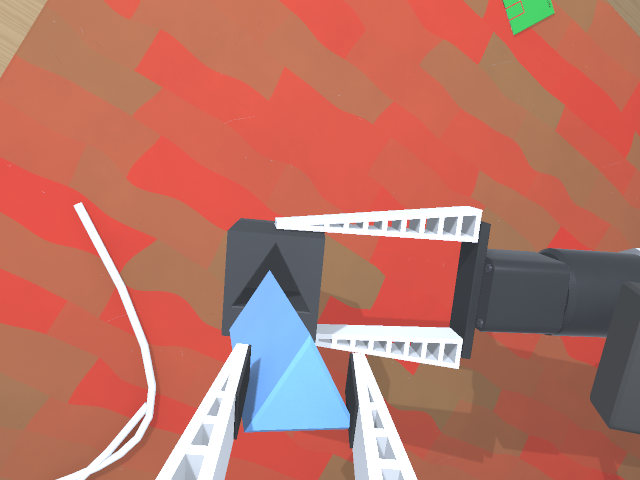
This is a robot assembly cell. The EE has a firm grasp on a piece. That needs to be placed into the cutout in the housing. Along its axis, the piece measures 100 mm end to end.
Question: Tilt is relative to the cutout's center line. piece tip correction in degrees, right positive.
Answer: 10.7

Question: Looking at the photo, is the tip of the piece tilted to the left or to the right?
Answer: To the left.

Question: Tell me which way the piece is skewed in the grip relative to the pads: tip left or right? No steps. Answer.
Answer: Left

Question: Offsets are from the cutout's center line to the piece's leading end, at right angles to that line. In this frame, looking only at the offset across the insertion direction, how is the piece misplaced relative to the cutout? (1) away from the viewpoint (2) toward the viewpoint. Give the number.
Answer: 1

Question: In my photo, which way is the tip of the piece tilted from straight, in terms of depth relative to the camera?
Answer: Away from the camera
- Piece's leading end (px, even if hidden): (266, 309)
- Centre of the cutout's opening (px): (272, 288)
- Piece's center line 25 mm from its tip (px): (272, 324)
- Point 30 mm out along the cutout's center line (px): (267, 304)
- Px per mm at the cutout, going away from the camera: 1.8
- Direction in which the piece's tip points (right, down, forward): [-0.22, -0.13, 0.97]
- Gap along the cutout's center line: 29.2 mm
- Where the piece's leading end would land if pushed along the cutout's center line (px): (271, 292)
